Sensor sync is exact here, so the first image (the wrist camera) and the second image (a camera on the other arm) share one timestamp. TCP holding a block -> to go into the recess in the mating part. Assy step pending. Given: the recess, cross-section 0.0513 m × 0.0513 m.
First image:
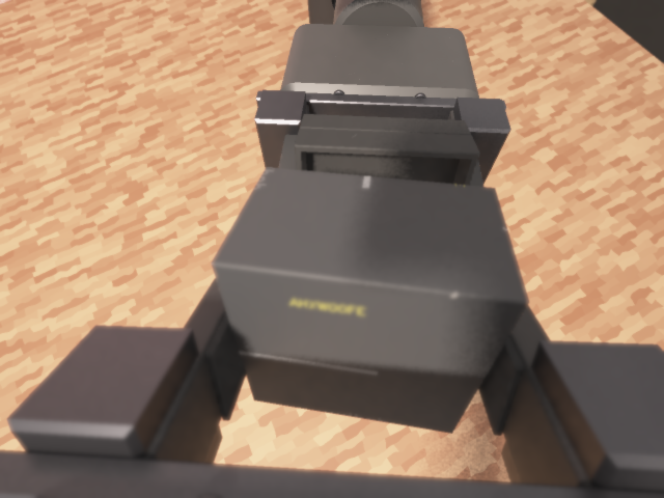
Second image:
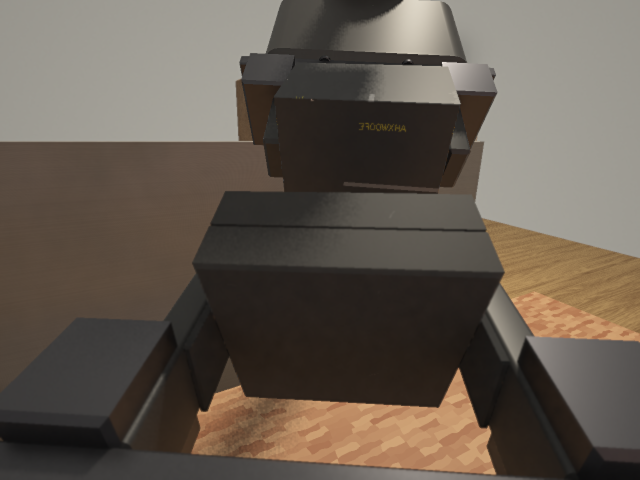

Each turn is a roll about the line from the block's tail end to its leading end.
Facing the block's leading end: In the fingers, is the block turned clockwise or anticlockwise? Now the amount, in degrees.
Anticlockwise, 3°
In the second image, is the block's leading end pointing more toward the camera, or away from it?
Toward
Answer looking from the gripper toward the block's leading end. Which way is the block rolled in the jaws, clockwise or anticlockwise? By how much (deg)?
Clockwise, 3°
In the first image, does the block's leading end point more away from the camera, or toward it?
Away
